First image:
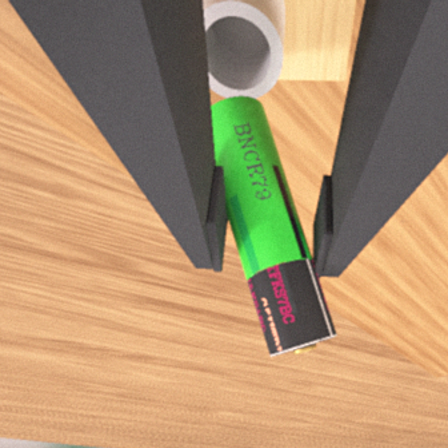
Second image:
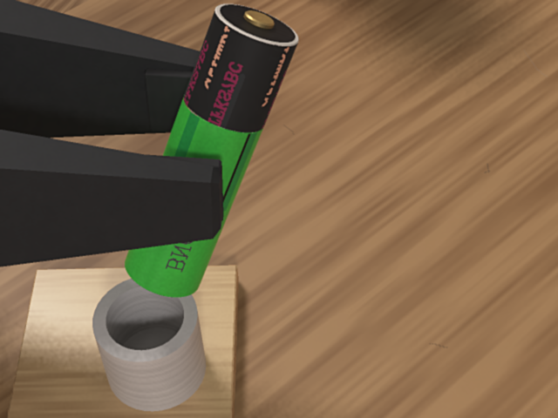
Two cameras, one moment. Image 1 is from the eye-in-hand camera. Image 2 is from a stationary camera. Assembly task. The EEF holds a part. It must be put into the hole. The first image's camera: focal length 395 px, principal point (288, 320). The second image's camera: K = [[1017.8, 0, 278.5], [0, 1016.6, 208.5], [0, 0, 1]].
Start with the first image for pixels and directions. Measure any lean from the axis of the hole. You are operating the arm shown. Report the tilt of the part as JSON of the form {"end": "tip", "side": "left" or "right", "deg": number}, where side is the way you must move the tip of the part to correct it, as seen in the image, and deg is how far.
{"end": "tip", "side": "right", "deg": 24}
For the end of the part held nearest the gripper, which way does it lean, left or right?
right
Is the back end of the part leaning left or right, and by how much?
Right, 24°
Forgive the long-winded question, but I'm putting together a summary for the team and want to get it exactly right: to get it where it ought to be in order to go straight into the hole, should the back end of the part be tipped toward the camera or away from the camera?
Toward
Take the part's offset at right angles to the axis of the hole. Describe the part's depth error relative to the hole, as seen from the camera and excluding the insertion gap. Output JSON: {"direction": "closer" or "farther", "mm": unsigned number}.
{"direction": "farther", "mm": 6}
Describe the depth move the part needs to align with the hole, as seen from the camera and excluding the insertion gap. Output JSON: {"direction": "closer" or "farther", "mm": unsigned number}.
{"direction": "closer", "mm": 6}
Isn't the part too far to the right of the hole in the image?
Yes
